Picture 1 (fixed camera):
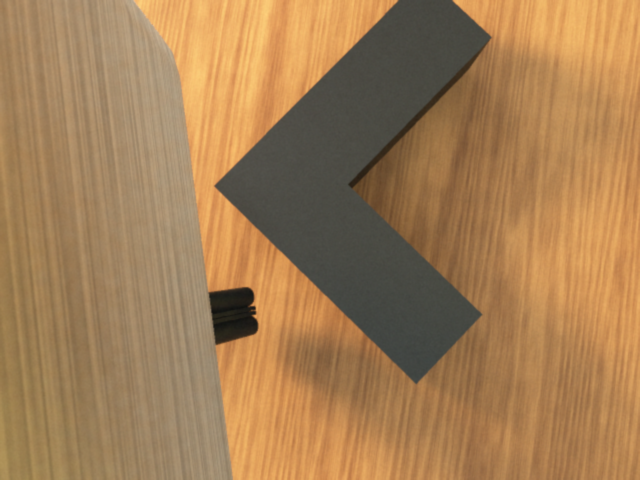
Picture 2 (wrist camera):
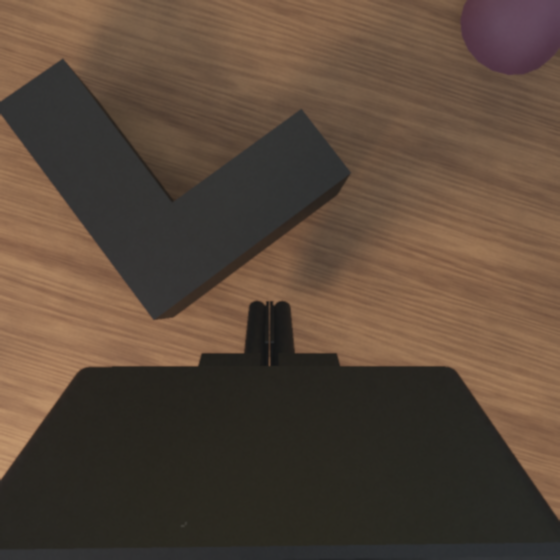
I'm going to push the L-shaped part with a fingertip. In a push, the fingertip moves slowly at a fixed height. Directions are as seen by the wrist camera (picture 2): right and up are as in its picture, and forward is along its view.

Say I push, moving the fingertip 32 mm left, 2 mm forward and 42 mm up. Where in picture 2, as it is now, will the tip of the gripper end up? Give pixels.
(188, 215)

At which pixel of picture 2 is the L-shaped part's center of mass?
(175, 198)

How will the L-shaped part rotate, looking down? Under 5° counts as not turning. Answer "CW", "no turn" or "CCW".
no turn

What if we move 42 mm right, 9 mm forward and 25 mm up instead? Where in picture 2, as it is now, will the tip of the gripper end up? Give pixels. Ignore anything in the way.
(371, 260)

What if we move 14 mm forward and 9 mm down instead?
(270, 342)
